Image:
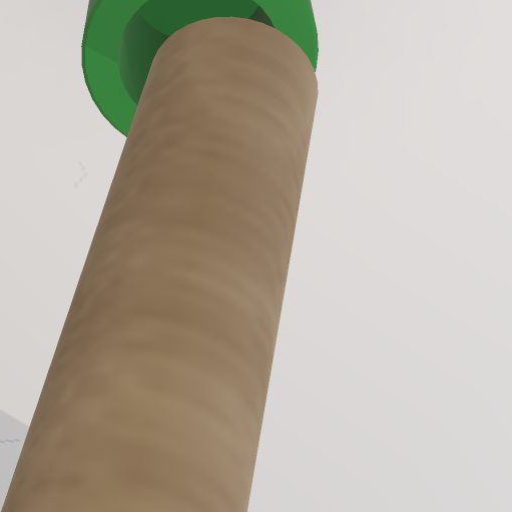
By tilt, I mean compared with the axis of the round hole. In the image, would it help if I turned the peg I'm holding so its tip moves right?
No

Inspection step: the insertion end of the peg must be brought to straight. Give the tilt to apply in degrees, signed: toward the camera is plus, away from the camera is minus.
-9°

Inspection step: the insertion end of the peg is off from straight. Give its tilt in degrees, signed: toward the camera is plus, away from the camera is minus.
9°

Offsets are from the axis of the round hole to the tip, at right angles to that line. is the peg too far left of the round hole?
no

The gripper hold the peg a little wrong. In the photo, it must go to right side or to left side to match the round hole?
Left side
